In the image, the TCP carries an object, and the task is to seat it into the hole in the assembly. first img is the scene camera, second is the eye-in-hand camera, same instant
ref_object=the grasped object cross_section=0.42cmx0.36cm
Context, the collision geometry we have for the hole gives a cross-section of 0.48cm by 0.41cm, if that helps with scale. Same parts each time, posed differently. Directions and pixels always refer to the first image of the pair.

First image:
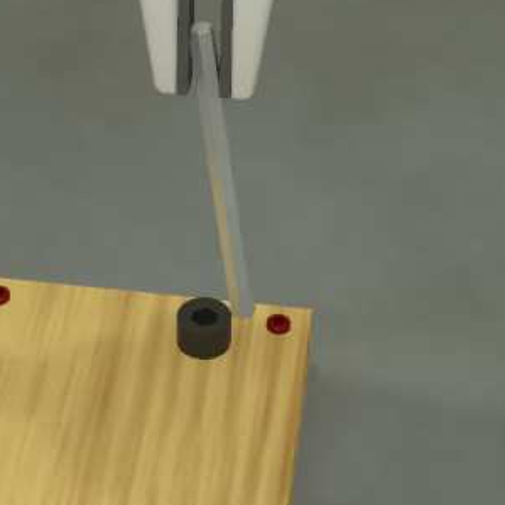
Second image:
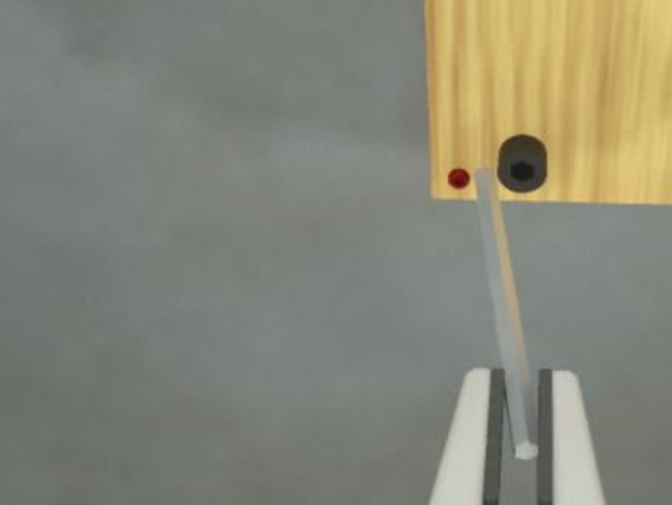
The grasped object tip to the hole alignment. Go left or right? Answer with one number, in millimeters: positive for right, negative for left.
-7
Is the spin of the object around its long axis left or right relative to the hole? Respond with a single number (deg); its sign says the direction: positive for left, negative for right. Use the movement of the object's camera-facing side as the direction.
3

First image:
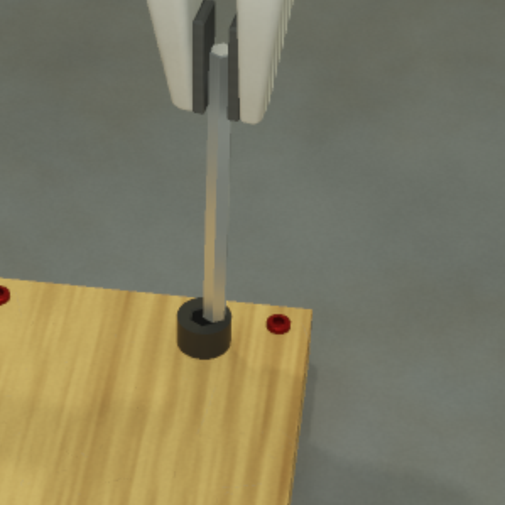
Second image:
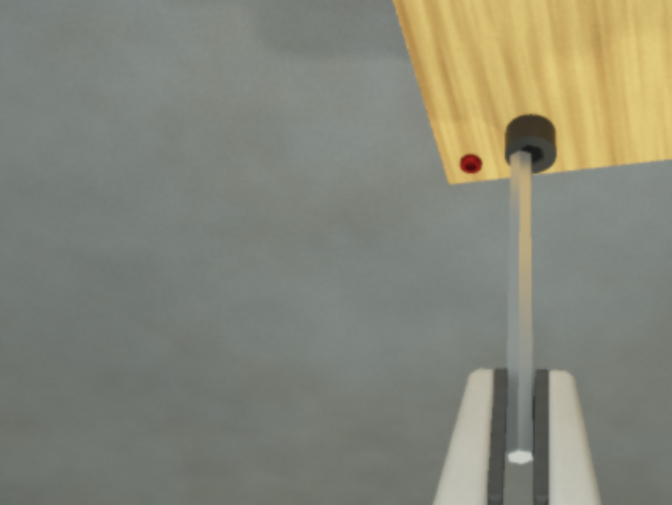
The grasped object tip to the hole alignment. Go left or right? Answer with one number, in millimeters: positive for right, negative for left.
-2
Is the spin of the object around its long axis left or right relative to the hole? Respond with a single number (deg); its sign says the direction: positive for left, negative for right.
2

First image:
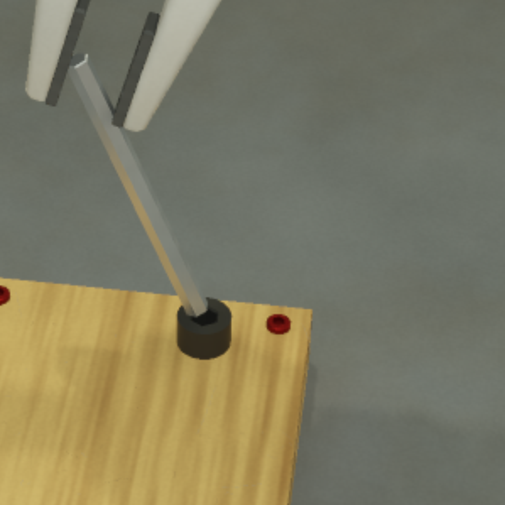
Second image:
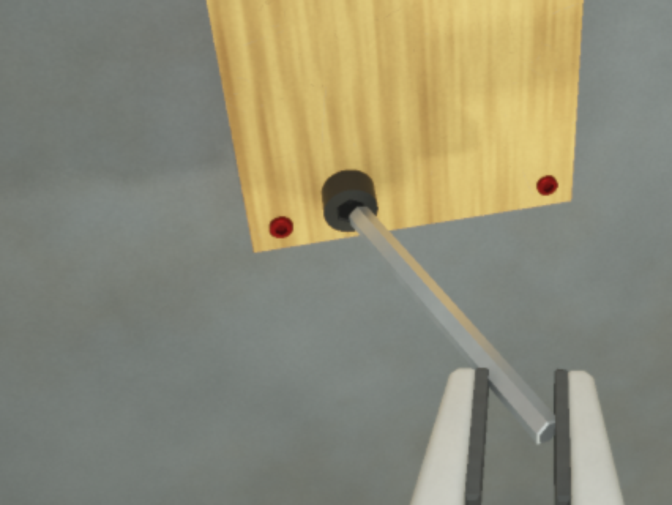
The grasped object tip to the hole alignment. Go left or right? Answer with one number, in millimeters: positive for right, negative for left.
1
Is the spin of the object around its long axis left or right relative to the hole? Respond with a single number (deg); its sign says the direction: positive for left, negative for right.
-5
